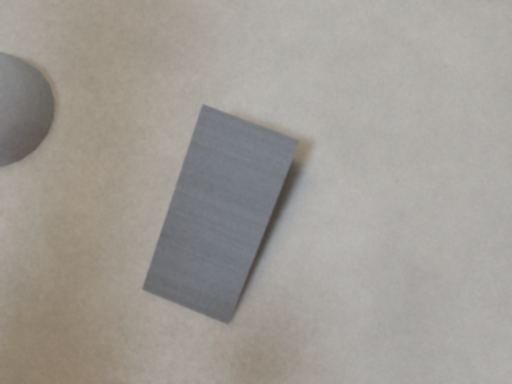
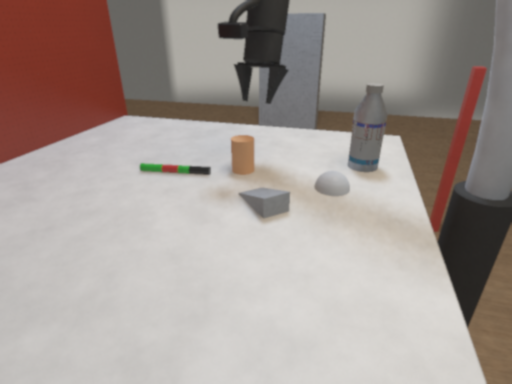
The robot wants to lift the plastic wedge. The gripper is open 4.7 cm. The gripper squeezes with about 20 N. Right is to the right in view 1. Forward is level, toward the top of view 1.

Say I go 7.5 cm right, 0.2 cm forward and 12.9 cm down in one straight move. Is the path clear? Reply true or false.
false
